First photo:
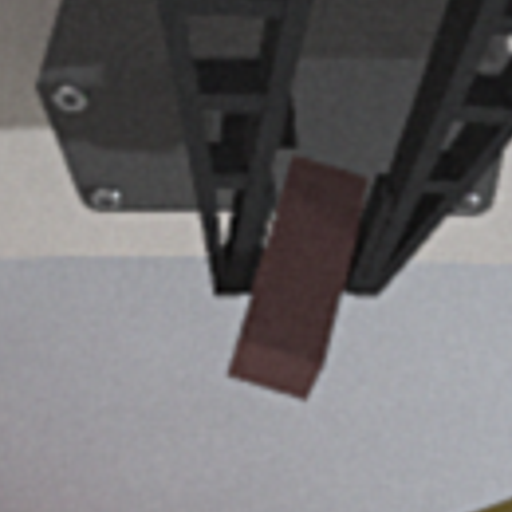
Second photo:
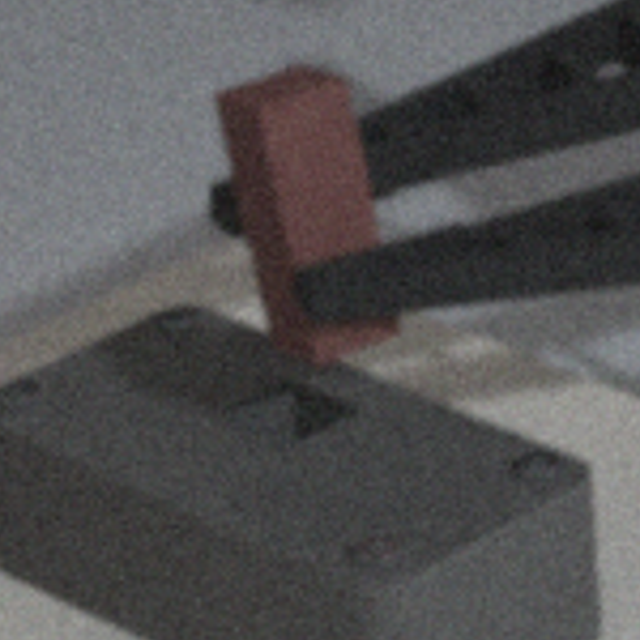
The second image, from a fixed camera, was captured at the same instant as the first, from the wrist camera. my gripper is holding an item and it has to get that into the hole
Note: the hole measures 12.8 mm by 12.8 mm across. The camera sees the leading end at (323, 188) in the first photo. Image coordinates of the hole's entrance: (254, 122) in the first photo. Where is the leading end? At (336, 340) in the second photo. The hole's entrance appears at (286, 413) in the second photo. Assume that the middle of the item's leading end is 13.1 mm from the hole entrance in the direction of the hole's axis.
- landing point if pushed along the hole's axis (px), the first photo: (323, 124)
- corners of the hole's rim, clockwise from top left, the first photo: (207, 93), (293, 92), (297, 149), (218, 150)
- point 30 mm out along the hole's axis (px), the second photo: (262, 181)
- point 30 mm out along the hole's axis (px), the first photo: (241, 282)
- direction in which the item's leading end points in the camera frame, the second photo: [0.18, 0.92, 0.36]

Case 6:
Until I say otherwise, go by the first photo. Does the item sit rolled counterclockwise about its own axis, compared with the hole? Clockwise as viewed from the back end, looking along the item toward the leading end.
no

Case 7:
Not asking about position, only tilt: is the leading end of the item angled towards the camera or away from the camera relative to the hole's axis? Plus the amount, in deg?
1° towards
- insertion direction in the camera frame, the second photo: [0.05, 0.88, 0.48]
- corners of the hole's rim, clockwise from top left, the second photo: (209, 418), (289, 378), (363, 408), (283, 449)
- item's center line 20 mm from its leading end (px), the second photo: (299, 176)
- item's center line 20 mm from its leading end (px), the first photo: (292, 302)

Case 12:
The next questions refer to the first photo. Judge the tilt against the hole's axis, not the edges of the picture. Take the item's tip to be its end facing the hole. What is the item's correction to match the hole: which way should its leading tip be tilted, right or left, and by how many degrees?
Left, 11 degrees

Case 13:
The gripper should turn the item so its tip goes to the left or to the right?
So the tip goes to the left.
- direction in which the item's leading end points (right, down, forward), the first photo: [0.32, -0.87, 0.37]
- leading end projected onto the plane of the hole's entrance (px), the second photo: (346, 441)

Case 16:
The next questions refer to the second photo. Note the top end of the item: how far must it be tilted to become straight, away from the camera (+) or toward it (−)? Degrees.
-8°

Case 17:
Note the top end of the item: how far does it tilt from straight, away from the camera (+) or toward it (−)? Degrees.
8°
